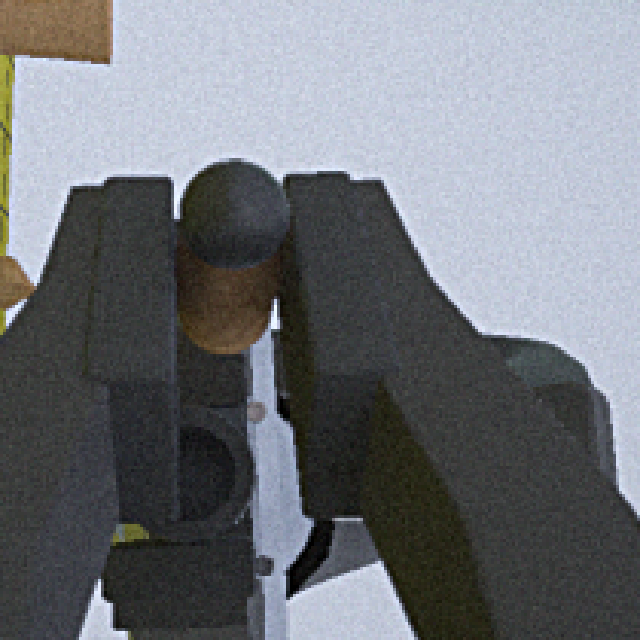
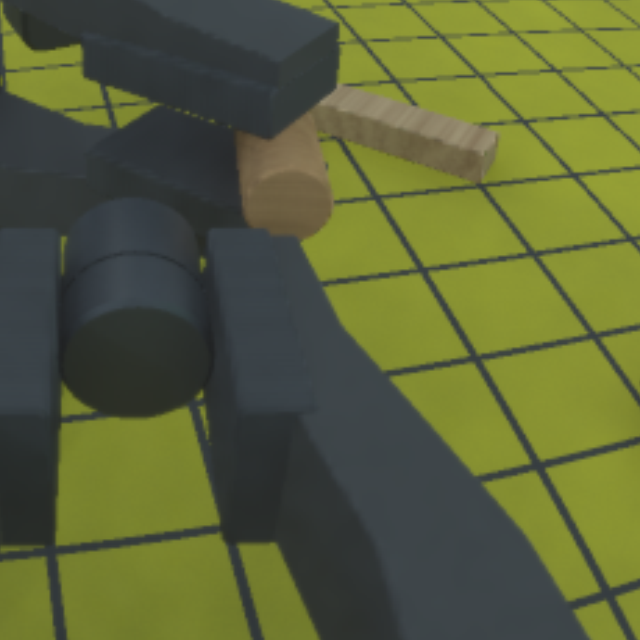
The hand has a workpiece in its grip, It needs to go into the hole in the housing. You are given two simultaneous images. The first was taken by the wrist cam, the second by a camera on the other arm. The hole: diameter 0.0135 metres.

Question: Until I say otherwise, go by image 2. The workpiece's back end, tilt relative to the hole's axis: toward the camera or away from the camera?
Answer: toward

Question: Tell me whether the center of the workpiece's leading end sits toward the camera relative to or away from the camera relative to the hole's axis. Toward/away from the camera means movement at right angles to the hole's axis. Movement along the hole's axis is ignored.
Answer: toward

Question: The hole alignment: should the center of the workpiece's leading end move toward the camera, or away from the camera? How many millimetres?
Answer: away, 1.5 mm
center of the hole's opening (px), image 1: (185, 473)
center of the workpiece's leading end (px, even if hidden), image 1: (225, 308)
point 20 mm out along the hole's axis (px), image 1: (175, 466)
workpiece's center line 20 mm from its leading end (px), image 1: (229, 263)
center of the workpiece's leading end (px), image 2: (288, 207)
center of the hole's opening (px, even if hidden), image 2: (130, 254)
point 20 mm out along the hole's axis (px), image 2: (127, 185)
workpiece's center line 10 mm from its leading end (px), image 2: (282, 170)
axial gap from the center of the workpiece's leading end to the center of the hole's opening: 2.0 mm
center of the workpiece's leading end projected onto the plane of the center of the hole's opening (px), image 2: (291, 214)
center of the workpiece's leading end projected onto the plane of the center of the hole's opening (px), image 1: (225, 311)

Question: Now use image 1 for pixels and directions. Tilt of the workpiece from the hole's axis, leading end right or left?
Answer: left

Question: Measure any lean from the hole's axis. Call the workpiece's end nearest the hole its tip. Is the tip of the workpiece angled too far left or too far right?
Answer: Too far left

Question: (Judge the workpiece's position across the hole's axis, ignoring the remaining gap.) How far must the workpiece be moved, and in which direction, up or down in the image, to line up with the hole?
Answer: 22.4 mm down

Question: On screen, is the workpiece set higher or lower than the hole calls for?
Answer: higher

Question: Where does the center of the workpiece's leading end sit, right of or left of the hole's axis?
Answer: right

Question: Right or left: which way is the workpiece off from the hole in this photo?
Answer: It's off to the right.
